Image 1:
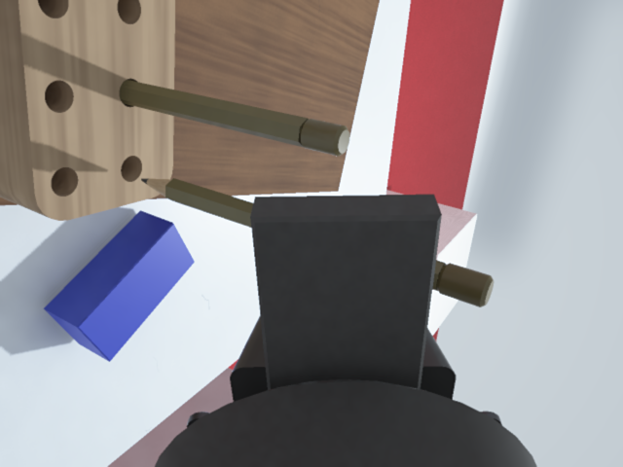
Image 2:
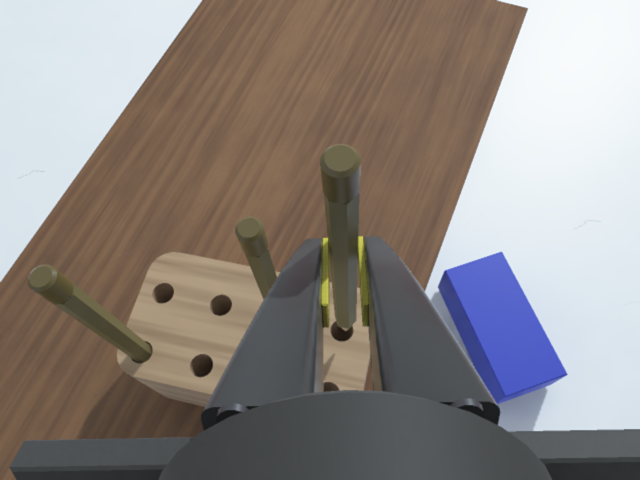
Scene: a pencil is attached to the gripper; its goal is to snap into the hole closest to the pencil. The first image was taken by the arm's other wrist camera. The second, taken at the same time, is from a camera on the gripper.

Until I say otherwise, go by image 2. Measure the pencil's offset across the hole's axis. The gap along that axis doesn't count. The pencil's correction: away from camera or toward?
Away from the camera.
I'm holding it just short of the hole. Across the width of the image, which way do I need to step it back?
To the left.
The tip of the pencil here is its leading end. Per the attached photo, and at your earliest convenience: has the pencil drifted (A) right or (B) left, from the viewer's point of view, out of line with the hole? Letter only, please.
A
